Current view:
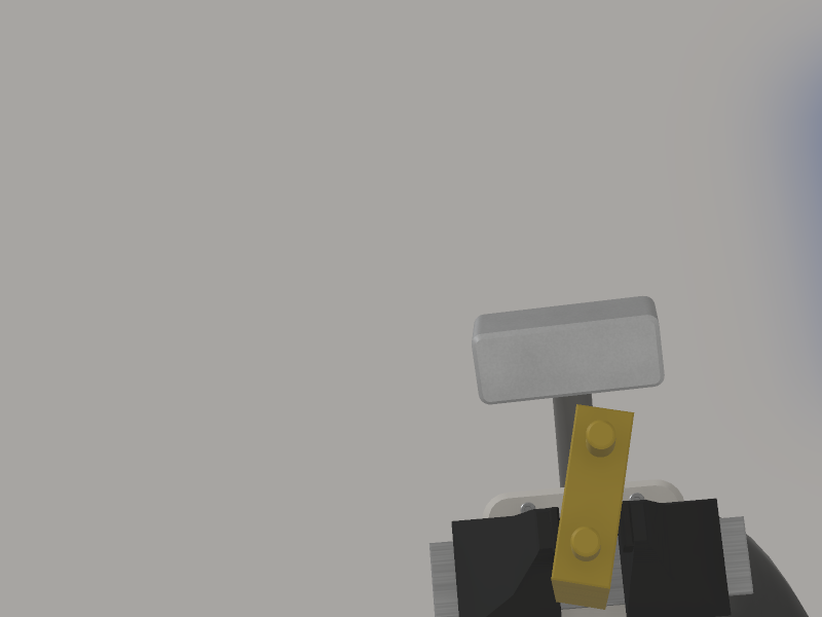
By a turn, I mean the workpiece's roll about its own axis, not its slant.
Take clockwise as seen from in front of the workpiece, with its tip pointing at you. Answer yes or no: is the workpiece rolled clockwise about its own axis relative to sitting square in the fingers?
yes
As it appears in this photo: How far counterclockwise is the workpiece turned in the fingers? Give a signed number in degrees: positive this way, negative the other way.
-14
